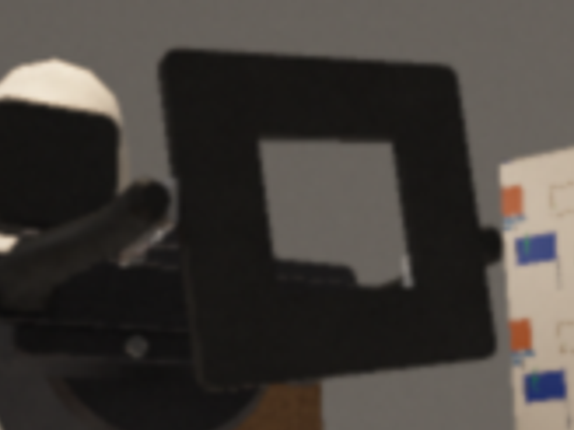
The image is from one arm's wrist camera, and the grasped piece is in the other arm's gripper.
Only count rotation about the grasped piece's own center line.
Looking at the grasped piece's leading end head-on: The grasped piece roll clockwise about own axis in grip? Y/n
no

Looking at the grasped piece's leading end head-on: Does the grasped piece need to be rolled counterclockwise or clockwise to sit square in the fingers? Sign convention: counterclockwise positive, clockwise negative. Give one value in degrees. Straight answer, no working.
-8

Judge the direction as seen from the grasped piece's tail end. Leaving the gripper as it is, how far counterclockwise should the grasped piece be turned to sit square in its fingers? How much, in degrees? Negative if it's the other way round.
8

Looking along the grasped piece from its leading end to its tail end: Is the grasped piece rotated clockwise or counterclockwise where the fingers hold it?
counterclockwise
